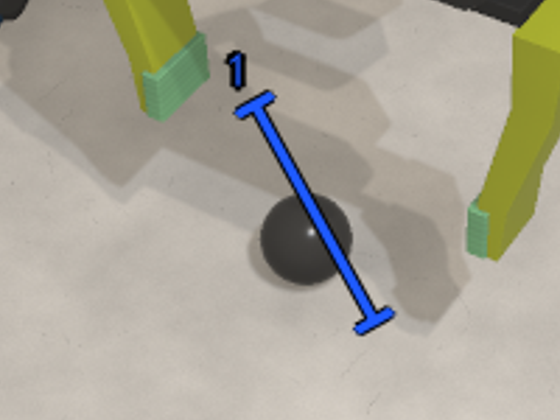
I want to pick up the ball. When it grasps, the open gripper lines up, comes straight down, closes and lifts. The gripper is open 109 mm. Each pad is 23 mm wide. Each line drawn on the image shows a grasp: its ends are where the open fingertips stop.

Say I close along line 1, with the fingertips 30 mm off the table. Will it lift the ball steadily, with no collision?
No.
